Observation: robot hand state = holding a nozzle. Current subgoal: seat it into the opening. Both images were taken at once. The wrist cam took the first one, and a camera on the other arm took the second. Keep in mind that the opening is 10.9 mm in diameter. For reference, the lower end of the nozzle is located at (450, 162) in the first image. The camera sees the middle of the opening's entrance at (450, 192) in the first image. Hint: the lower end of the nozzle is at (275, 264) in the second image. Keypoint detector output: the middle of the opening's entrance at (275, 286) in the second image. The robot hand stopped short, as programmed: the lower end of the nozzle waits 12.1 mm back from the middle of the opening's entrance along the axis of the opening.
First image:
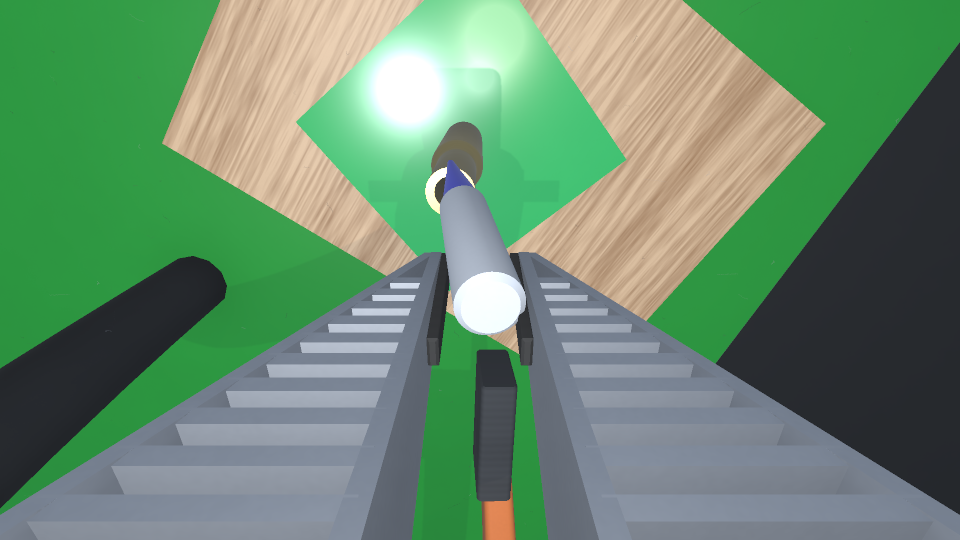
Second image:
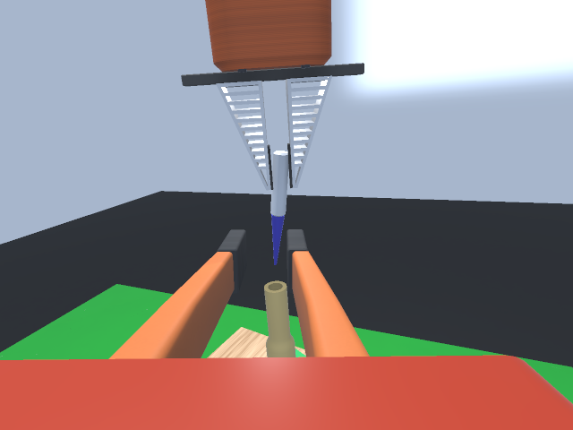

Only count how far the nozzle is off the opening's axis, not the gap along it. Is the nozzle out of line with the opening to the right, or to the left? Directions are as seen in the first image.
right

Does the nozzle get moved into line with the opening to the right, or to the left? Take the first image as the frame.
left

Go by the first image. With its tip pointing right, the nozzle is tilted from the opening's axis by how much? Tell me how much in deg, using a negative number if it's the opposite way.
-7

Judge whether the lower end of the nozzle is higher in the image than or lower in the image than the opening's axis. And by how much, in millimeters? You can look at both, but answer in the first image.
12 mm higher

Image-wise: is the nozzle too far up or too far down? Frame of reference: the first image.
Too far up

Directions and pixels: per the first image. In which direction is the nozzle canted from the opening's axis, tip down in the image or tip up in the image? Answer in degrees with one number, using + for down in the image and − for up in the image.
-5

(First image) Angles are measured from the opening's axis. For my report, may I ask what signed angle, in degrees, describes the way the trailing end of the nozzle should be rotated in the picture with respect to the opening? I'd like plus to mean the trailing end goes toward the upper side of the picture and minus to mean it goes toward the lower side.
+5°

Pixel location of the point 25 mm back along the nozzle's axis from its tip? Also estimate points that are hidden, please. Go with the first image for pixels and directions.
(457, 186)

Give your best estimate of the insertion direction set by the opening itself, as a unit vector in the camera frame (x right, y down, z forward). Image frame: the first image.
[0.00, -0.38, 0.93]

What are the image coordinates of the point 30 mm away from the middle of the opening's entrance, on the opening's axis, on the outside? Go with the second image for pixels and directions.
(272, 249)

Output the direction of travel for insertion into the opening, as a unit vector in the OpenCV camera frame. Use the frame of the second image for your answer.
[0.07, 0.95, 0.30]

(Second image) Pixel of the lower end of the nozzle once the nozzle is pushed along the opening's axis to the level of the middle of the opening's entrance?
(276, 278)

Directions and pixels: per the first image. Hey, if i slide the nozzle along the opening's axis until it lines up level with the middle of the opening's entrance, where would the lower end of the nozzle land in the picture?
(452, 156)

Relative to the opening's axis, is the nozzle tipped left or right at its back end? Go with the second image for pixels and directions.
Right

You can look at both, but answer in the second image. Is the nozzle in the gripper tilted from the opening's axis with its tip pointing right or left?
Left

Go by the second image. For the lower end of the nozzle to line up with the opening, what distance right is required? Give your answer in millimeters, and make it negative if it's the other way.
-1

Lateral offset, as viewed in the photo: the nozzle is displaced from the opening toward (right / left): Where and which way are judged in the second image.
Right
